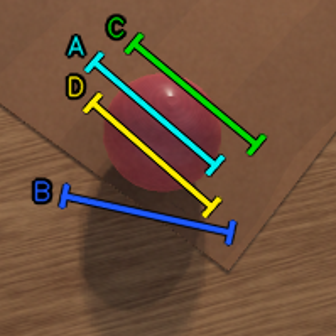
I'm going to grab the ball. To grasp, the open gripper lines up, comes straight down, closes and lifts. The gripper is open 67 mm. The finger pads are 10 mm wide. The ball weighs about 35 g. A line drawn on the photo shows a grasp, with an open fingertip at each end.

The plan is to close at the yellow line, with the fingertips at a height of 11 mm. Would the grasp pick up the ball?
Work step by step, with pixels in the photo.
Open fingertips: (92, 102) and (211, 207)
Way in: clear.
The fingers overlap it by 37 mm from their tips.
Width at the pads: 48 mm
Once gripped, the pads press on it head-on.
Weight: about 35 g
Center of mass: (161, 132), 4 mm horizontally from the middle of where it's gripped
The pads can hold that.
Answer: Yes
